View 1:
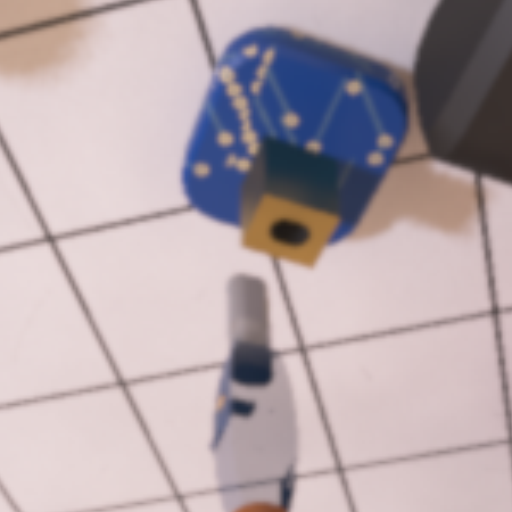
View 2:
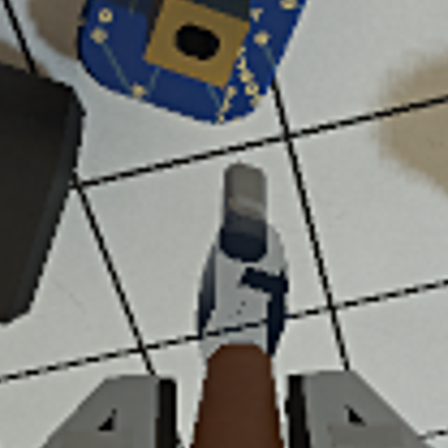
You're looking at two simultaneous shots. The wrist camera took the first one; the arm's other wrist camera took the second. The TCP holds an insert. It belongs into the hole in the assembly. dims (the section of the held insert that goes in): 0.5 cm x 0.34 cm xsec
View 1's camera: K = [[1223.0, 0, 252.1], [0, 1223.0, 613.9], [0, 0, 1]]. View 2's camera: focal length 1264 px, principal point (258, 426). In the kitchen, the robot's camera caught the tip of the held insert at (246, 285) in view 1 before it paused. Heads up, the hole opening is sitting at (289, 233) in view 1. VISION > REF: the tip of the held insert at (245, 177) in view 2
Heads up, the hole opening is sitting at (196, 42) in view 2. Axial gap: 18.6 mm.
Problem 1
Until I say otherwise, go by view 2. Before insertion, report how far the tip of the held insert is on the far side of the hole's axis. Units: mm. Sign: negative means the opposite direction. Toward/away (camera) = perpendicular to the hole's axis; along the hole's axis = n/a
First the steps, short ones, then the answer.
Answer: View 2: tip at (245, 177), hole at (196, 42)
View 1: tip at (246, 285), hole at (289, 233)
Let g be the gap along the axis, d the offset away from view 2's camera, and s the offset to the right in view 2
s ≈ 5.3 mm
In view 2 it looks 14.5 mm out along the axis: 0.42 g + 0.91 d - 0.04 s = 14.5
In view 1 it looks 5.7 mm out along the axis: 0.63 g - 0.78 d - 0.02 s = 5.7
Solving: g = 18.6 mm, d = 7.6 mm
Answer: 7.6
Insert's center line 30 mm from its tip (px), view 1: (257, 486)
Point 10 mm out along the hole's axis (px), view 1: (290, 285)
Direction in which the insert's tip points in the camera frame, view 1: [-0.04, -0.84, 0.55]
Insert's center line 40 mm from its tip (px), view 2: (238, 406)
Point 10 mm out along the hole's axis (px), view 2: (196, 80)
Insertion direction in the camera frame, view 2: [-0.03, -0.67, 0.75]
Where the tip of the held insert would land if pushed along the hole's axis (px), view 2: (241, 99)
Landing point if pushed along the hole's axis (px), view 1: (247, 184)
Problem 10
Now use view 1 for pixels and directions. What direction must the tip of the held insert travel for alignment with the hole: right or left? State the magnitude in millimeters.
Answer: Right, 5.3 mm
